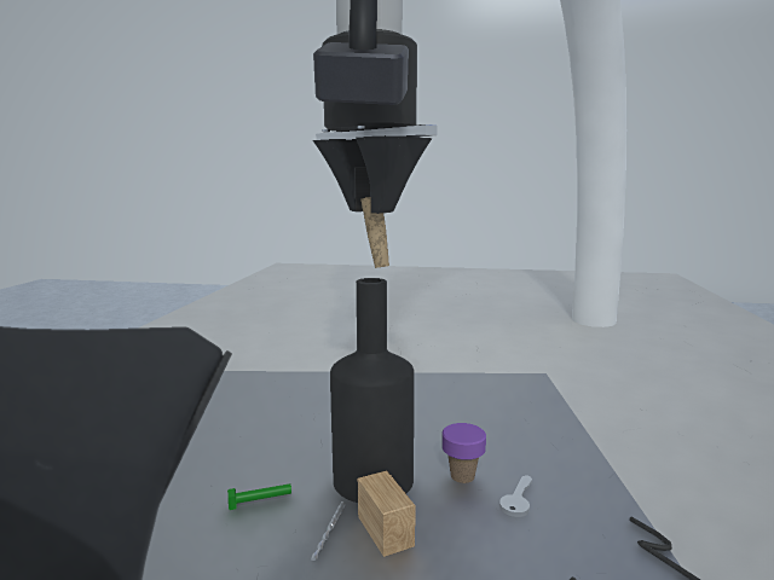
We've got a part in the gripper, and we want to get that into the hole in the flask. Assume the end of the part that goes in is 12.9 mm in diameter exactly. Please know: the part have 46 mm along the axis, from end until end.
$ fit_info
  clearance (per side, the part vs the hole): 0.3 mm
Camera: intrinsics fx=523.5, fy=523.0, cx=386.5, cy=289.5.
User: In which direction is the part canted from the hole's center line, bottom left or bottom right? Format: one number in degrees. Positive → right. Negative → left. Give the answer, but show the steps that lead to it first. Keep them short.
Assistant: Bottom at (382, 266)
30 mm back along its center line: (375, 221)
If it were straight, that would be at (381, 221)
The difference has a component of 6.9 px left
At about 1.53 px/mm, that's 6.9 / 1.53 = 4.5 mm
Its back end leans asin(4.5 / 30) = 9° that way, so its bottom points right
Answer: 9
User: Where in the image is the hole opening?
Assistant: (371, 280)
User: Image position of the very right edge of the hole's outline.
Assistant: (381, 280)
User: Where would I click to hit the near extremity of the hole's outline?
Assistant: (371, 282)
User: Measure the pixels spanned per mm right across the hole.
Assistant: 1.5
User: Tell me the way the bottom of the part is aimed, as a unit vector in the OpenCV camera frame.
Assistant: [0.16, 0.98, 0.09]
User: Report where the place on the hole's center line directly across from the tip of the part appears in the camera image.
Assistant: (371, 268)
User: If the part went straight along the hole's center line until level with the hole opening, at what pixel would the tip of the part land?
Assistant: (382, 278)
